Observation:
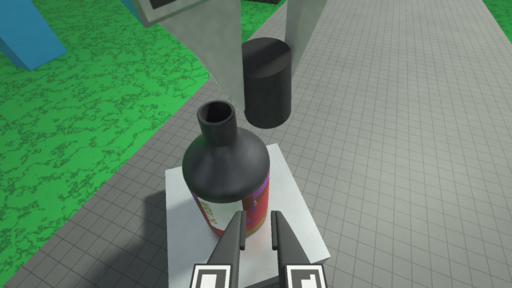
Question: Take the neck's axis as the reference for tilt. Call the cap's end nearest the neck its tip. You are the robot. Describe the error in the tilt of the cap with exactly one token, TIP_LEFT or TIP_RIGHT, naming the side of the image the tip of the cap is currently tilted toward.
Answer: TIP_RIGHT
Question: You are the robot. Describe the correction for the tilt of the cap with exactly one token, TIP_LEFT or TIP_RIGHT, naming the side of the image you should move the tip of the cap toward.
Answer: TIP_LEFT
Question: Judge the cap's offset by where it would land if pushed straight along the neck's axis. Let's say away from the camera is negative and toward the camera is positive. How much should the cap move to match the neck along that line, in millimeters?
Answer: -4.9 mm
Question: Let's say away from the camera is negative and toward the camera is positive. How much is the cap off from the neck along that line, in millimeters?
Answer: +4.9 mm
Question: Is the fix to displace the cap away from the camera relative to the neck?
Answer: Yes
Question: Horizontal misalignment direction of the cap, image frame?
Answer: right
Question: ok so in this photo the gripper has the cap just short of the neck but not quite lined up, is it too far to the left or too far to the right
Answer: too far to the right
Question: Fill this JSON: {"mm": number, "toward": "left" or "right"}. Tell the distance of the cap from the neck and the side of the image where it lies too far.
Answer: {"mm": 25.3, "toward": "right"}
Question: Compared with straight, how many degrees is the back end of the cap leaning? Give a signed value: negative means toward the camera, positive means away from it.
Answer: -8°
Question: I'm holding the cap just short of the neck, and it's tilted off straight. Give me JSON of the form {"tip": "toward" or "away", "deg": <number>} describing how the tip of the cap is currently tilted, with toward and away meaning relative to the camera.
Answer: {"tip": "away", "deg": 8}
